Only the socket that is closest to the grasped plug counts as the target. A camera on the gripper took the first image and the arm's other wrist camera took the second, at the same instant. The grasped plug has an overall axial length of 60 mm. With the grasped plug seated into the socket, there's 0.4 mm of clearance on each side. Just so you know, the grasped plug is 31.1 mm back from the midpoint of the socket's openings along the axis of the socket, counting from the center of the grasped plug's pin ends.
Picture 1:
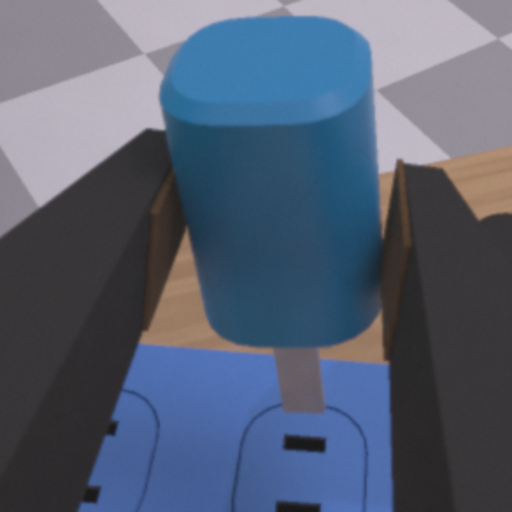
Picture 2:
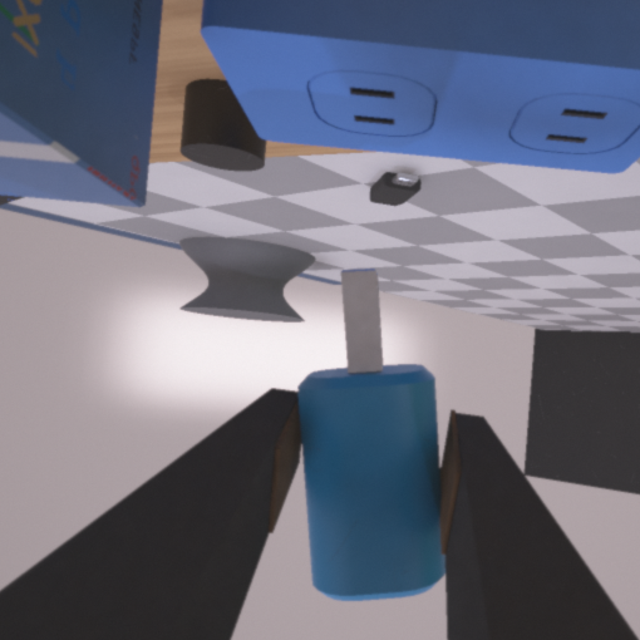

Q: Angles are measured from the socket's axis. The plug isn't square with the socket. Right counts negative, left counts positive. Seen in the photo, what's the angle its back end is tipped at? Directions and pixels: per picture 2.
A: -8°
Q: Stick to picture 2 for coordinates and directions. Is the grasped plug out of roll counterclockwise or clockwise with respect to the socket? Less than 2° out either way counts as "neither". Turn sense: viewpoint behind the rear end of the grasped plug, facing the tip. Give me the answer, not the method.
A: neither
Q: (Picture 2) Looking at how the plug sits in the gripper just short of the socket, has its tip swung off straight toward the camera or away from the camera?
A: Its tip has swung 5° toward the camera.
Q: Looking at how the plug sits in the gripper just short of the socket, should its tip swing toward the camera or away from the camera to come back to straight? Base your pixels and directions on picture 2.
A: Its tip should swing 5° away from the camera.
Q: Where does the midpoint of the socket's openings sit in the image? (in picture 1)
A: [301, 476]
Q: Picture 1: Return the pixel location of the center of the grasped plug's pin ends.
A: [308, 377]
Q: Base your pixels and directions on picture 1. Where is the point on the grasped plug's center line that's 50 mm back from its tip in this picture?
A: [274, 120]
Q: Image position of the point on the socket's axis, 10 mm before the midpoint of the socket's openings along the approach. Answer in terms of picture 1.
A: [303, 447]
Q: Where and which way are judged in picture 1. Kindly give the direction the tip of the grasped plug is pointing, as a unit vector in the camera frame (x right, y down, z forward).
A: [0.05, 0.83, 0.56]
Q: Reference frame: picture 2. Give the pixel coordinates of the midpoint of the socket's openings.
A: [373, 107]
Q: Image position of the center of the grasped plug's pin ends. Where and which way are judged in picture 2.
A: [360, 271]
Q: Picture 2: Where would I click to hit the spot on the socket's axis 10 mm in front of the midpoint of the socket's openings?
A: [369, 159]
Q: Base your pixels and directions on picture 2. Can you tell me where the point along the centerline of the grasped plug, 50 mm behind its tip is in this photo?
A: [377, 529]
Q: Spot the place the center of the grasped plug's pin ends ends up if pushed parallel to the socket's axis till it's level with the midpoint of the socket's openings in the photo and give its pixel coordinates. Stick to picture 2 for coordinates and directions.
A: [373, 107]
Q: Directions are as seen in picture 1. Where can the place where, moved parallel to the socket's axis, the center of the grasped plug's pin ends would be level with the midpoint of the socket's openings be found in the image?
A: [301, 475]
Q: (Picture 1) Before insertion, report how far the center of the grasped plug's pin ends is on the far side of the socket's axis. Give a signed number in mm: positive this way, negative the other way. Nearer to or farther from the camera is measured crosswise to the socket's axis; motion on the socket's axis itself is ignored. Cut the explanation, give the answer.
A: 0.1
